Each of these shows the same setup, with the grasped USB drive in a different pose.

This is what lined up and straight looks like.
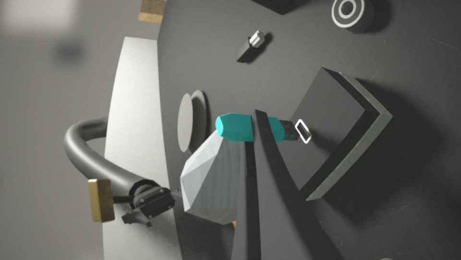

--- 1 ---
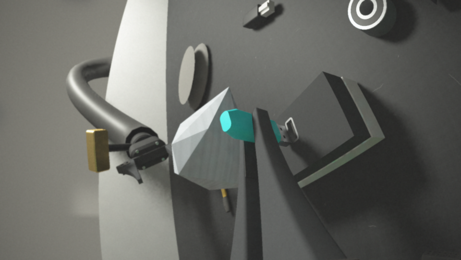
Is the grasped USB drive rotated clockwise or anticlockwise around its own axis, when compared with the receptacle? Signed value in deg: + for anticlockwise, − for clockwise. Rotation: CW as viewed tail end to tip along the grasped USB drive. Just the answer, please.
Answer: 4
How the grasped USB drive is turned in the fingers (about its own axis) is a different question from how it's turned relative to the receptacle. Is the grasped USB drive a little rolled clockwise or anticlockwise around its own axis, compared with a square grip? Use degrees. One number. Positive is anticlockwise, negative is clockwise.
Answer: -13
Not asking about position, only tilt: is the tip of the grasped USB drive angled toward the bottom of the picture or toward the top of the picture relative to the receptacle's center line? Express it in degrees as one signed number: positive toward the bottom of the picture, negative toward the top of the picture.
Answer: 7
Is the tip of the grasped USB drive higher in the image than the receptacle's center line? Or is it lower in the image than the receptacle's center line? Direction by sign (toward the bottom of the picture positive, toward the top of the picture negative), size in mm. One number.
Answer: 4
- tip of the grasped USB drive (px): (285,136)
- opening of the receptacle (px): (291,130)

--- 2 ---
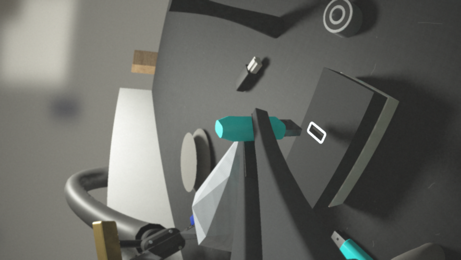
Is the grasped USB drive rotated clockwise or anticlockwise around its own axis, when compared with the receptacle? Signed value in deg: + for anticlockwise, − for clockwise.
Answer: 1
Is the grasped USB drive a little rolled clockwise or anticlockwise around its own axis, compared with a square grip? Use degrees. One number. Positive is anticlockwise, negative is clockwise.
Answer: 15
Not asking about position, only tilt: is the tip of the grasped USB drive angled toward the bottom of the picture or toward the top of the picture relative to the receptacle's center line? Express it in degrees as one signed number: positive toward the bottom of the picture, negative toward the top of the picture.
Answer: -4
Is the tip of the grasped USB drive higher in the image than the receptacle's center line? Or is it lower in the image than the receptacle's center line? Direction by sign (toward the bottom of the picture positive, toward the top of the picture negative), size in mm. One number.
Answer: -2
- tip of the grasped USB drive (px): (295,127)
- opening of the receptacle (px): (316,132)

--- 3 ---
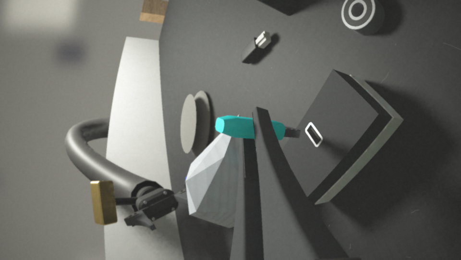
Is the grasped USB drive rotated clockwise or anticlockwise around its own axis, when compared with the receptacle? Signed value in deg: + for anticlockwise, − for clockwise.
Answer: 31
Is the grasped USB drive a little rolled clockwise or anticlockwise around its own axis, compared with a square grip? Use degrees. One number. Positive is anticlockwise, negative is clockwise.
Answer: 31
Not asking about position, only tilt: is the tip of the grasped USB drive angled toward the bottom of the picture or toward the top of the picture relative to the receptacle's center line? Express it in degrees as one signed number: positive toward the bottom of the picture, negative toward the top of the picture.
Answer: 1
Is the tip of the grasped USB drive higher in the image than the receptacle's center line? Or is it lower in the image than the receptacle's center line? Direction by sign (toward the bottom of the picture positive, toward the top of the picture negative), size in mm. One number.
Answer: -1
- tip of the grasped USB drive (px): (293,131)
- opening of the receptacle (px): (313,134)

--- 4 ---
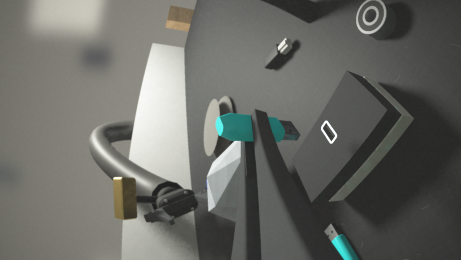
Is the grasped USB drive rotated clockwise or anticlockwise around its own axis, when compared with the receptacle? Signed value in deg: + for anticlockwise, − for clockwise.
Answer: 1
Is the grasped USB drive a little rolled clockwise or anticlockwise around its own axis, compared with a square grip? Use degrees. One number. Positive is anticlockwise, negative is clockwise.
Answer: 2
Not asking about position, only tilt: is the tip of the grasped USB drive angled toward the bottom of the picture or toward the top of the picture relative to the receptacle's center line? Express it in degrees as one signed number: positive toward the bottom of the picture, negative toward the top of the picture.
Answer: -2
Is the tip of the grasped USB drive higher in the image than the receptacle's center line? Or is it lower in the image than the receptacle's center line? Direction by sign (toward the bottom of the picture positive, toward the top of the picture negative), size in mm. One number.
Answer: 2
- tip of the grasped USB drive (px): (294,130)
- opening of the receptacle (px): (328,131)

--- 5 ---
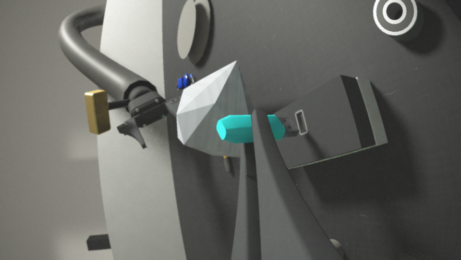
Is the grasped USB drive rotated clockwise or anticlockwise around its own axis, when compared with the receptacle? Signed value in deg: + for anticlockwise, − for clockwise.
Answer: 30
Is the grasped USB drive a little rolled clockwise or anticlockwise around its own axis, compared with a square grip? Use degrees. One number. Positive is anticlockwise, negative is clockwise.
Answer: 0
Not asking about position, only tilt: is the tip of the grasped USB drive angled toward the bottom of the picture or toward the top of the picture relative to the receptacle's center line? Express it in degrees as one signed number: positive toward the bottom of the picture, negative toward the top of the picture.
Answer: 0
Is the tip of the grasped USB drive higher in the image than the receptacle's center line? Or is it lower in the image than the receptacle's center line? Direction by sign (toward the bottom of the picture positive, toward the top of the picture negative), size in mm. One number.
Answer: 2
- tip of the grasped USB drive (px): (292,126)
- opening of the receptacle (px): (301,122)

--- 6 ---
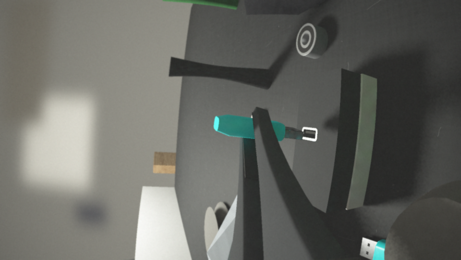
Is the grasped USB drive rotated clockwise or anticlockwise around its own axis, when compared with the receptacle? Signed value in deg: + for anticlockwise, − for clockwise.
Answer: -8
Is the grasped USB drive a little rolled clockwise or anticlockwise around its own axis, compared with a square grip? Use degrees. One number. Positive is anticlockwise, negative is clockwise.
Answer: 30
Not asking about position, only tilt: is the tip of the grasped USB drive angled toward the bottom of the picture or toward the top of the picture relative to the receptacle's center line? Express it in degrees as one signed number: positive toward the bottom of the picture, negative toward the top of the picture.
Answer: 3
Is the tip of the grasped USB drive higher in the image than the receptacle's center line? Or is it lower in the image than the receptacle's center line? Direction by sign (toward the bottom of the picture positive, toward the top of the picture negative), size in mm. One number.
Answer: 0
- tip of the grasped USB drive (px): (297,133)
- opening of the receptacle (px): (309,133)
